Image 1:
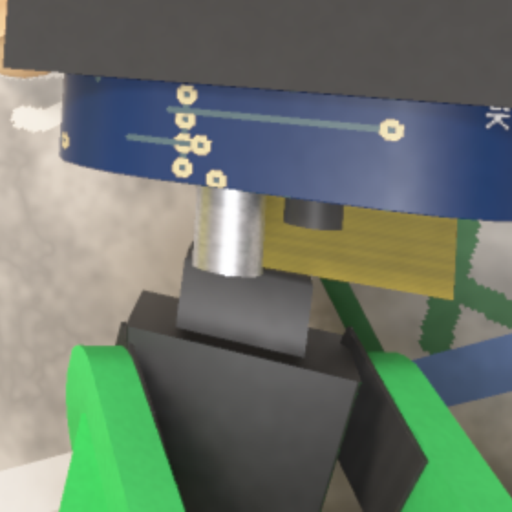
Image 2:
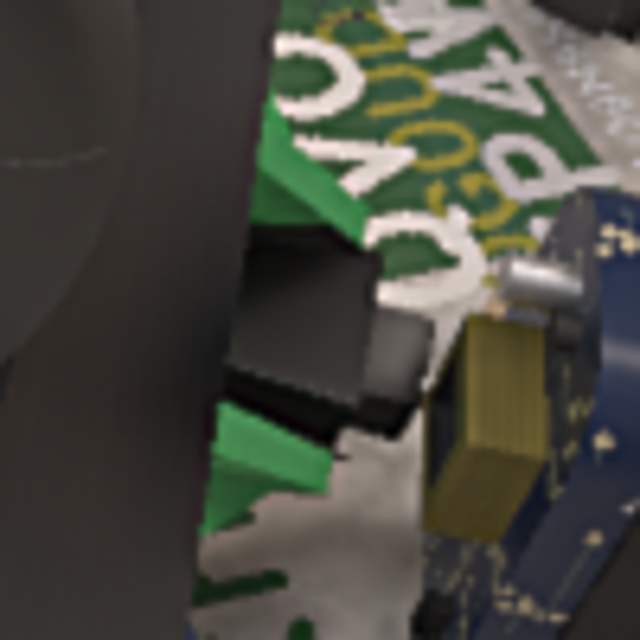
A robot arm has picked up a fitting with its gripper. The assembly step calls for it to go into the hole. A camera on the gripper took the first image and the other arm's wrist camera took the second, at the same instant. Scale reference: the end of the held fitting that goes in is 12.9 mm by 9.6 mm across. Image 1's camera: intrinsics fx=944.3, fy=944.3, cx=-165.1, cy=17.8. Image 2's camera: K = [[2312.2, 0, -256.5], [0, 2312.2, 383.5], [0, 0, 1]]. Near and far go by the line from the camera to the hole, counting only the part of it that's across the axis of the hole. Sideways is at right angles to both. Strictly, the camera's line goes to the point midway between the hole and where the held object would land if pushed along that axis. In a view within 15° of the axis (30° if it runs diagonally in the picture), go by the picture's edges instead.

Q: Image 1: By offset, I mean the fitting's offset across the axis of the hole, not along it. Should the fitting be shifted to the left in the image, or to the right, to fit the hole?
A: It should be shifted to the right.
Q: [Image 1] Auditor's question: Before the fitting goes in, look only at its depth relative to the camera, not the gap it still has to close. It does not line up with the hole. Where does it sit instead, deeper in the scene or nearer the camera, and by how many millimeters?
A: Deeper in the scene, 5.5 mm
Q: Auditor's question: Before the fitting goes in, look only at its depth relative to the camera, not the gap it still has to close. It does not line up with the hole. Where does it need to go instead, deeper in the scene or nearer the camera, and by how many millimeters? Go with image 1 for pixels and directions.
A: Nearer the camera, 5.5 mm
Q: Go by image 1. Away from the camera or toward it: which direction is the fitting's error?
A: Away from the camera.
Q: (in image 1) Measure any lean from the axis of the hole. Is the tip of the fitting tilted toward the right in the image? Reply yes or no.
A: yes
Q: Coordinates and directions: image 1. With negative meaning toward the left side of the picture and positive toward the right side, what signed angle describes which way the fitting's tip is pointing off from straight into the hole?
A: +4°
